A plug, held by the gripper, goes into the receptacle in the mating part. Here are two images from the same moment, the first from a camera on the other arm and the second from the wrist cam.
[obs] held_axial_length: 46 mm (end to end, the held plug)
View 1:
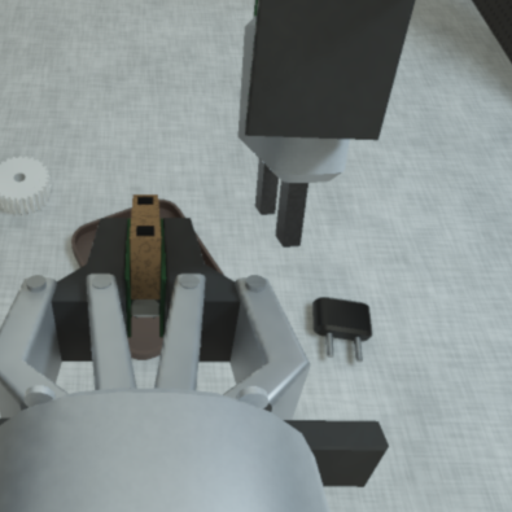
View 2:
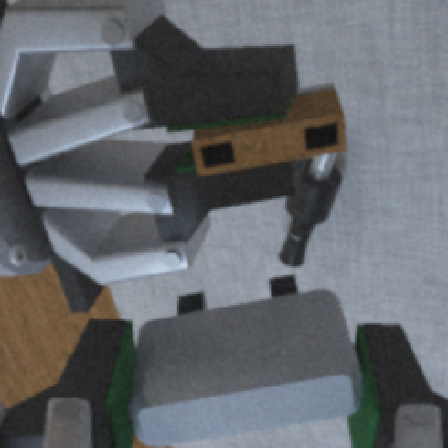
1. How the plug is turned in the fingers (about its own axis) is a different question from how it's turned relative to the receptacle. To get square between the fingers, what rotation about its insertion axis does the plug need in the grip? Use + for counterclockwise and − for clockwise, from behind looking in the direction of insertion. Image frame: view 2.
-11°
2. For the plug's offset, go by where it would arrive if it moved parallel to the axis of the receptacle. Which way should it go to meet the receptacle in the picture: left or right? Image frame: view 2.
Right
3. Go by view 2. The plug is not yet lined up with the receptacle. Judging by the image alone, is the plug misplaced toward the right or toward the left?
Toward the left
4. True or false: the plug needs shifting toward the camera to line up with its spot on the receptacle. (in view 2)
True
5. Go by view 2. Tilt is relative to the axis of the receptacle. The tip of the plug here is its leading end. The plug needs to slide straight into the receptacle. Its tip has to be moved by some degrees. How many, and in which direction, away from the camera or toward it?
2 degrees, toward the camera.
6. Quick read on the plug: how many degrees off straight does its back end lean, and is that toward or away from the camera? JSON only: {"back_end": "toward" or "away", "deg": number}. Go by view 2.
{"back_end": "toward", "deg": 2}
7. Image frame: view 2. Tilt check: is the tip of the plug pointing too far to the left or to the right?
left
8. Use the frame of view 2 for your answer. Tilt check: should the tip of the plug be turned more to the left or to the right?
right
